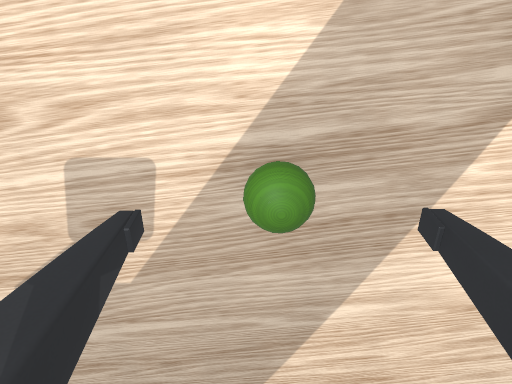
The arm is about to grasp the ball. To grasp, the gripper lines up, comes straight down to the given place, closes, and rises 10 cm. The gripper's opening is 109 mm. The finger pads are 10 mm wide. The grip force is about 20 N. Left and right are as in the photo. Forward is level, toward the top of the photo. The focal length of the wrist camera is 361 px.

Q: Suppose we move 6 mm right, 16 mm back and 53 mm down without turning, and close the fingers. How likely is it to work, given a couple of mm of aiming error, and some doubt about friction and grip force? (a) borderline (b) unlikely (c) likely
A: c

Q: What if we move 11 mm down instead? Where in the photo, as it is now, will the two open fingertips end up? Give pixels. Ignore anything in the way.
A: [149, 206] and [409, 205]

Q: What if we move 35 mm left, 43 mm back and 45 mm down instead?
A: [114, 244] and [309, 243]

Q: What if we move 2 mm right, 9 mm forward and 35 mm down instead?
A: [164, 165] and [396, 164]

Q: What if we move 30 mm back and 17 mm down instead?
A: [161, 255] and [391, 254]

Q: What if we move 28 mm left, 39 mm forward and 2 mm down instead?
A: [48, 122] and [360, 121]
